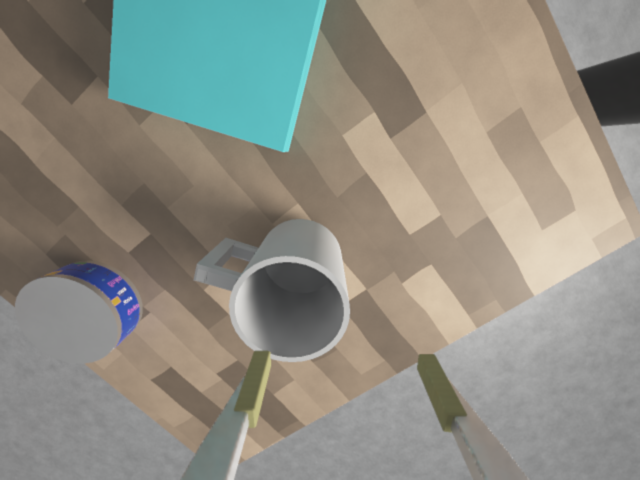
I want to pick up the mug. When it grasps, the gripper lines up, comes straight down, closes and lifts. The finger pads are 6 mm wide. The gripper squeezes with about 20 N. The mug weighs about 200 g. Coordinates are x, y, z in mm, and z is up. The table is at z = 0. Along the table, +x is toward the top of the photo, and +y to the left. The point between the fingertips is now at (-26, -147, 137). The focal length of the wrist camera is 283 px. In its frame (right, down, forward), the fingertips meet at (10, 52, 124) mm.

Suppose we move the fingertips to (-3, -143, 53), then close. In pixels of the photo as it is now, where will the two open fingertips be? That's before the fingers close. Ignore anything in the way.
(284, 245) and (376, 247)

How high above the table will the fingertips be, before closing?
53 mm

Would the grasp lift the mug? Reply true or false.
false
